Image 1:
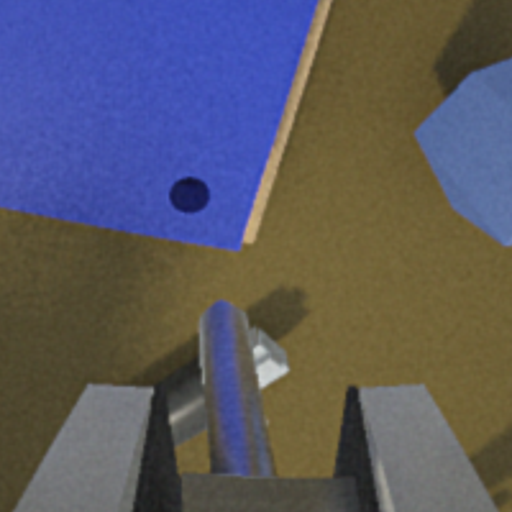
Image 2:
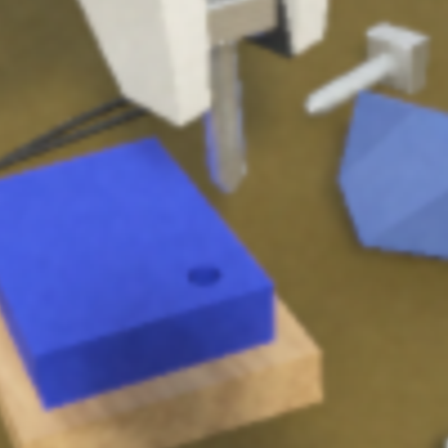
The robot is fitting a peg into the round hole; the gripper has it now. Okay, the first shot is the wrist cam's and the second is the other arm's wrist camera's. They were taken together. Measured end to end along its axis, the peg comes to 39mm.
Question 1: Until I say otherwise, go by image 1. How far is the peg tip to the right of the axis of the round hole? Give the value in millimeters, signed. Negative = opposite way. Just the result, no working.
2.6
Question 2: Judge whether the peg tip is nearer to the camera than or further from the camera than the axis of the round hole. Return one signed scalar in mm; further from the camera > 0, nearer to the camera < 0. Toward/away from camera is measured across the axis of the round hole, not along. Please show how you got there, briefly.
Image 1: tip at (221, 306), round hole at (189, 195)
Image 2: tip at (229, 190), round hole at (204, 275)
Let g be the gap along the axis, d the offset away from image 1's camera, and s the offset to the right in image 1
s ≈ 2.6 mm
In image 1 it looks 14.7 mm out along the axis: 0.46 g + 0.89 d - 0.03 s = 14.7
In image 2 it looks 14.8 mm out along the axis: 0.8 g - 0.47 d + 0.38 s = 14.8
Solving: g = 20.7 mm, d = 5.9 mm
Answer: 5.9
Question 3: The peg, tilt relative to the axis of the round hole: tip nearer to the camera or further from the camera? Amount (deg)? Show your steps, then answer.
If it were straight, the peg would be seen about 39° from end-on
It's seen about 38° from end-on
Its tail end leans 39 - 38 = 1° nearer to the camera, so its tip points further from the camera
Answer: 1° further
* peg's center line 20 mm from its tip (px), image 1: (236, 421)
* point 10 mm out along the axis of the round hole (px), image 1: (192, 228)
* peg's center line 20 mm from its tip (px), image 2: (220, 91)
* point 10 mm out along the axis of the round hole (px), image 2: (200, 232)
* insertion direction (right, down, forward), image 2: [0.16, 0.83, 0.53]
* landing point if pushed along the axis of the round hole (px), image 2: (235, 282)
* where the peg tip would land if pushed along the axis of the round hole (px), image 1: (209, 226)
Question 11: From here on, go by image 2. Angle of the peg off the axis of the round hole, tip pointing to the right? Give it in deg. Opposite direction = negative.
1
